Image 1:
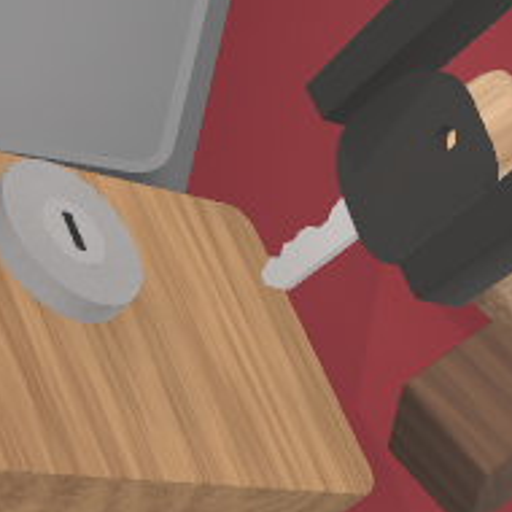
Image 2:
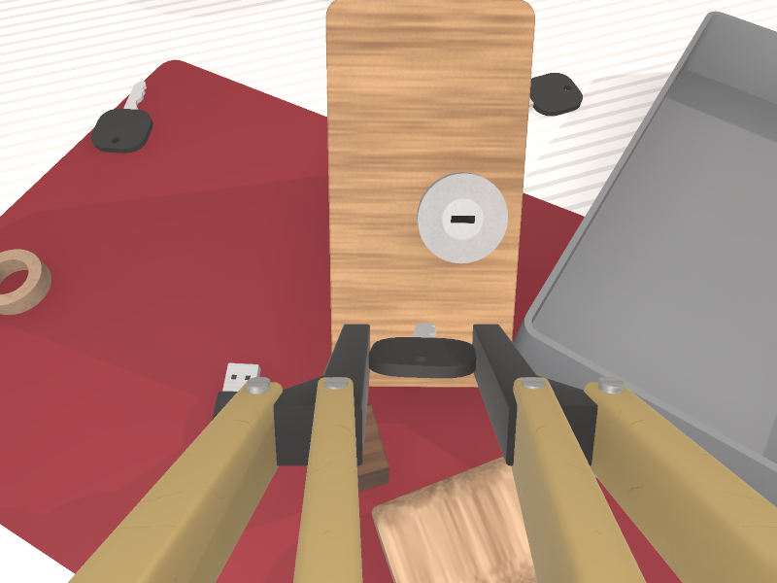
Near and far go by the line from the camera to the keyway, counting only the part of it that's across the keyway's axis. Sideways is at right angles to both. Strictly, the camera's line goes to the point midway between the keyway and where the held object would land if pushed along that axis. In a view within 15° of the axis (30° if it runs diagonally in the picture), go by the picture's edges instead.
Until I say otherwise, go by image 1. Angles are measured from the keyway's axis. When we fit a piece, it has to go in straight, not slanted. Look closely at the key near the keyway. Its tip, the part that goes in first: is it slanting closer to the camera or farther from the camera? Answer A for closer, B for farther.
B
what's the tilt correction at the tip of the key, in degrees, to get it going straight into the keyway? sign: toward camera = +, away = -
+8°
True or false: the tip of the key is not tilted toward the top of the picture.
False
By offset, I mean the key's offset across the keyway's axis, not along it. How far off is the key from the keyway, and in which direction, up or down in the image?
27 mm down
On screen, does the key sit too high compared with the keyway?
No
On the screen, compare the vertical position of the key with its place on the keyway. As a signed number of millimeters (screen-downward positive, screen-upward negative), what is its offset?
+27 mm
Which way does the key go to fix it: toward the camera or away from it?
Toward the camera, 22 mm.
